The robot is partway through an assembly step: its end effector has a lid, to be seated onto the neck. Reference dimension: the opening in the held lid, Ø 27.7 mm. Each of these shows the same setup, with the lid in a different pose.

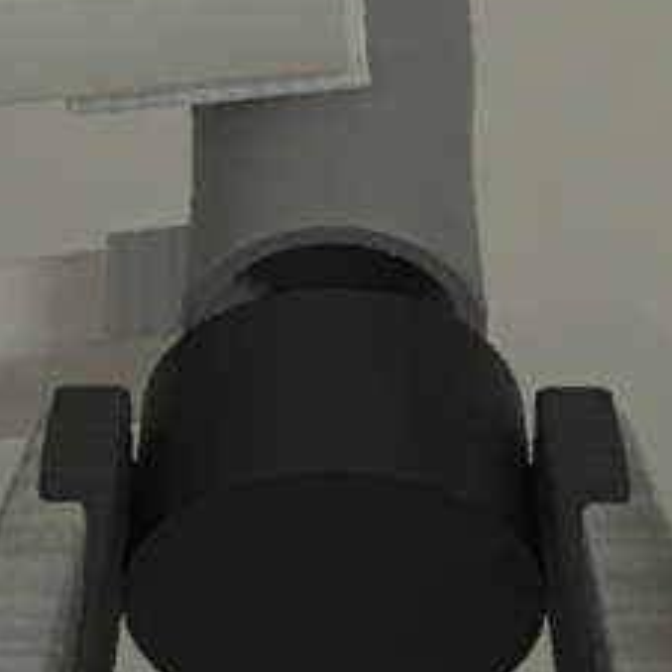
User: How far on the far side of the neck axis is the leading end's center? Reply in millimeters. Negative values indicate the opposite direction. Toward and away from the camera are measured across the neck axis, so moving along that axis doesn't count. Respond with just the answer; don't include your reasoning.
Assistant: 0.4
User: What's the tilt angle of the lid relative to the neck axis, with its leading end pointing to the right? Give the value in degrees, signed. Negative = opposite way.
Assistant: 0
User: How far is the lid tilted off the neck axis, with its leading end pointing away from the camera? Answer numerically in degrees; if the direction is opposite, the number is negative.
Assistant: 0
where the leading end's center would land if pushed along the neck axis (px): [331, 336]

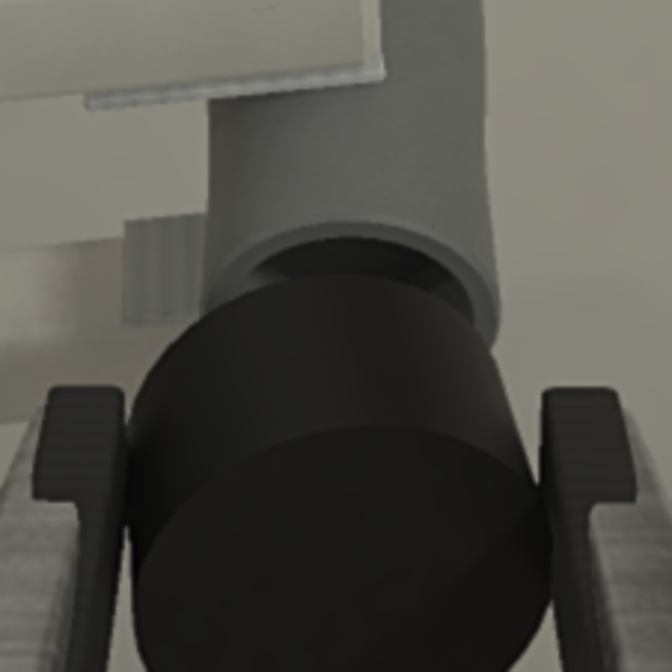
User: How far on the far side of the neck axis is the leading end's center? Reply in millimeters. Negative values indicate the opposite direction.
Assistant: -0.5
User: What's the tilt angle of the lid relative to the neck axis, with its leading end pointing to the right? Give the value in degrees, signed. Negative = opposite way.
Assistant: -8
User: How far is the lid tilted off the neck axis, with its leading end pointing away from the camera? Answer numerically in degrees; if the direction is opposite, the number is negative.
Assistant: 10
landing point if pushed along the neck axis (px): [317, 319]

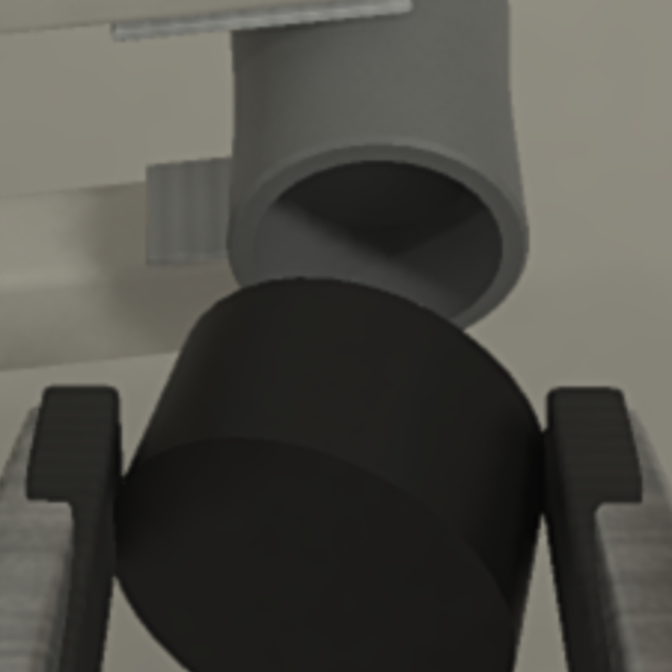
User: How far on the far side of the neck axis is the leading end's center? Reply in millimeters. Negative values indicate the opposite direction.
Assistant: 4.9
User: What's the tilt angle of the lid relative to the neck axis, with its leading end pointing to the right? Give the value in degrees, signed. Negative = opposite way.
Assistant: 16
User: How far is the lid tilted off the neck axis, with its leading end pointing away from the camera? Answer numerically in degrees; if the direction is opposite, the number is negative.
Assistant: 4
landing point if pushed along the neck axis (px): [355, 291]

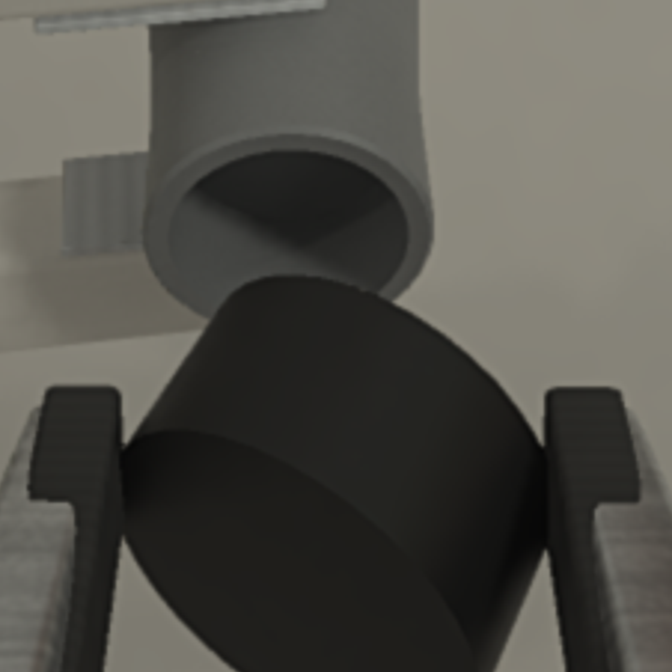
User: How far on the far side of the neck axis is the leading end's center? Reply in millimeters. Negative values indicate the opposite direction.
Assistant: 2.1
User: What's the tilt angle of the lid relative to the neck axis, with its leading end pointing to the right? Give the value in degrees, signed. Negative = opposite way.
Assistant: 30
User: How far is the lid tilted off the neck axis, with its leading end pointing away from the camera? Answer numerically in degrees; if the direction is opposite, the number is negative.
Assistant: -1
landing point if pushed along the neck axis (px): [365, 251]
